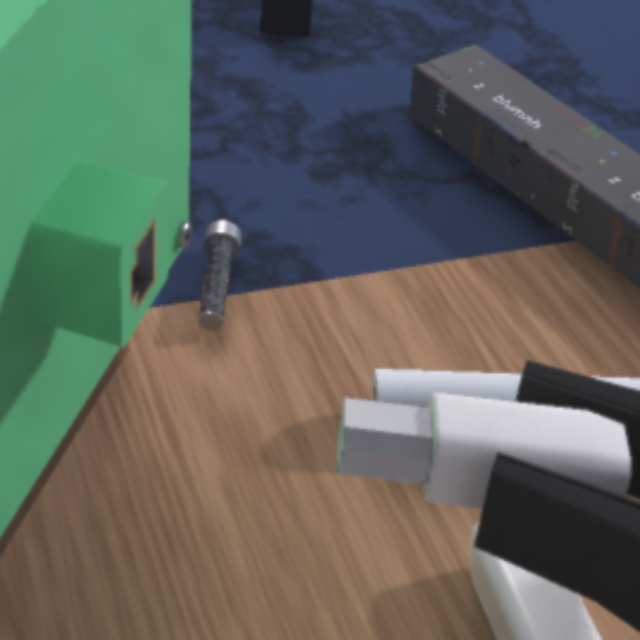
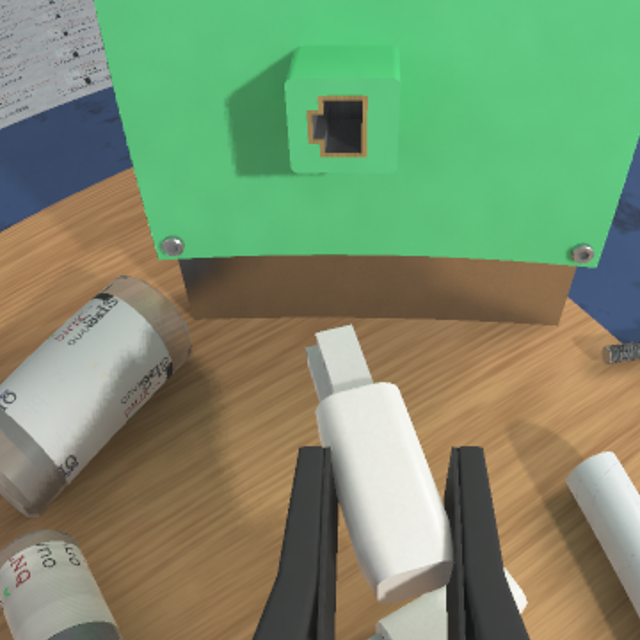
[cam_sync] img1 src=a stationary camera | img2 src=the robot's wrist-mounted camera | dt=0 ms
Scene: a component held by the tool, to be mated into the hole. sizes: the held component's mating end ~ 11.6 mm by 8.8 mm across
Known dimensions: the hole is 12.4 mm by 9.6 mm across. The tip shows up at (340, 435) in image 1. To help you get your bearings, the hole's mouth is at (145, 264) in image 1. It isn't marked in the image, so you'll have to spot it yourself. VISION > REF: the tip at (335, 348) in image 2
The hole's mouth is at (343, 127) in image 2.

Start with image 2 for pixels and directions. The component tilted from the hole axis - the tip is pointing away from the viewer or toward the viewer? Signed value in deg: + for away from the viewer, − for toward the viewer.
-1.3
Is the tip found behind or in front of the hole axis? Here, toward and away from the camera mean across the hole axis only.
behind
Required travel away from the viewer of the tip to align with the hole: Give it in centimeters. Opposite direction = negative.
-2.55
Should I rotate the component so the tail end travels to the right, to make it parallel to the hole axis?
no
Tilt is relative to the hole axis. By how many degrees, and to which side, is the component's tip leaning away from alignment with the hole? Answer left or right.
17.4 degrees, left
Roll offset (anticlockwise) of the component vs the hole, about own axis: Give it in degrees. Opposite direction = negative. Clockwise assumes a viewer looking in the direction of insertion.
1.9
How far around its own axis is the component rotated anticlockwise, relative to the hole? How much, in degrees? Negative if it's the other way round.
1.9
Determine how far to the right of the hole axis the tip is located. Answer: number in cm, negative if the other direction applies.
0.21
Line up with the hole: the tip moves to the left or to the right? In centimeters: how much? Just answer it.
left, 0.21 cm
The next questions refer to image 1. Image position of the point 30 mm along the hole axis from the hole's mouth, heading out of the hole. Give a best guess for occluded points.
(310, 310)
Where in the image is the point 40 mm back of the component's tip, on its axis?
(577, 465)
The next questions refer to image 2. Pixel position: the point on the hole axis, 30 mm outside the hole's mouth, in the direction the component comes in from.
(333, 214)
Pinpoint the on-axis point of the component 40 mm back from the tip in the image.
(401, 542)
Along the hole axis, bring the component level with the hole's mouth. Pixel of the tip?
(344, 227)
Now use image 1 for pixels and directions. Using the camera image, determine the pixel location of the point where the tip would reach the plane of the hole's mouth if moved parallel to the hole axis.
(145, 375)
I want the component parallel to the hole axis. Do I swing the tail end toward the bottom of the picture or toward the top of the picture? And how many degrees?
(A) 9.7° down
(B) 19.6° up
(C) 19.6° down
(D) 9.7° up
A
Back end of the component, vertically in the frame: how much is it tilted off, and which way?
9.7°, up
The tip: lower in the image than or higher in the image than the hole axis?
lower
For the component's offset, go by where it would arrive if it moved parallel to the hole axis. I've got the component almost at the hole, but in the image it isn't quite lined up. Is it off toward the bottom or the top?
bottom
